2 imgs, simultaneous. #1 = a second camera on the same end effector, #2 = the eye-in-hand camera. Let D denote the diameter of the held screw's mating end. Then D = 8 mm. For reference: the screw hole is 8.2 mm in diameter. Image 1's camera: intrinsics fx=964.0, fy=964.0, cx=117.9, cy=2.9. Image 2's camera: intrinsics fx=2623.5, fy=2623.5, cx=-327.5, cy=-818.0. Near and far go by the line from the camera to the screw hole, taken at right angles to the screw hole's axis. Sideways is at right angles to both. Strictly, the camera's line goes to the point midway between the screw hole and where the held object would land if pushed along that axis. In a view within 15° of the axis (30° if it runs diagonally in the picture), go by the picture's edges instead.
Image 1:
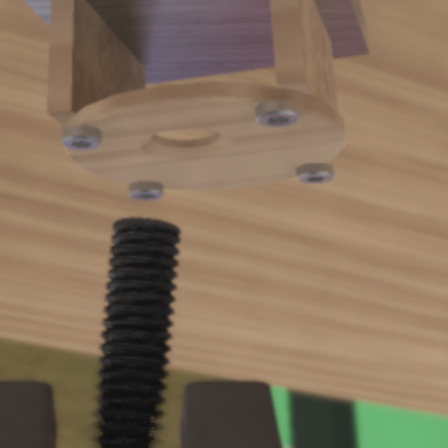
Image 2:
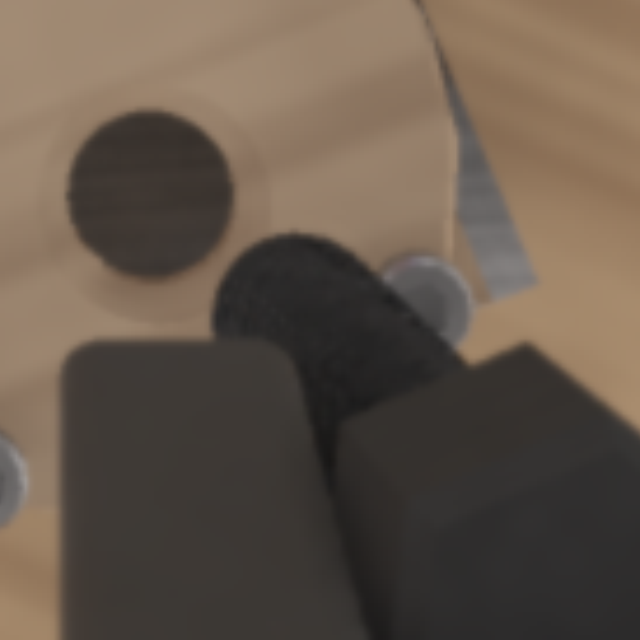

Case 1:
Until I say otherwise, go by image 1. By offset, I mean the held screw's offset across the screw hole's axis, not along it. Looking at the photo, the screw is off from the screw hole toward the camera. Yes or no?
Yes
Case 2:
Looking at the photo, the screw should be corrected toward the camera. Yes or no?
No
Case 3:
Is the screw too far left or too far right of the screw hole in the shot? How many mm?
Left, 4.8 mm
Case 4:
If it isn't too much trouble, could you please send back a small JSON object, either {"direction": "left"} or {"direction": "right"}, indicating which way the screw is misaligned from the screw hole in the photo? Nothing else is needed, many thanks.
{"direction": "left"}
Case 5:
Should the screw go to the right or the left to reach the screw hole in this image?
The right
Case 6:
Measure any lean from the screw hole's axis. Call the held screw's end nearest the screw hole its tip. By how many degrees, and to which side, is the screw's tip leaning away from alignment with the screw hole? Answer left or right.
6 degrees, right
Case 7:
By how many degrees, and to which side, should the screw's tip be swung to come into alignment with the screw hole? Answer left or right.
6 degrees, left
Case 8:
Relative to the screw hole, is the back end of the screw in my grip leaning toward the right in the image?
No
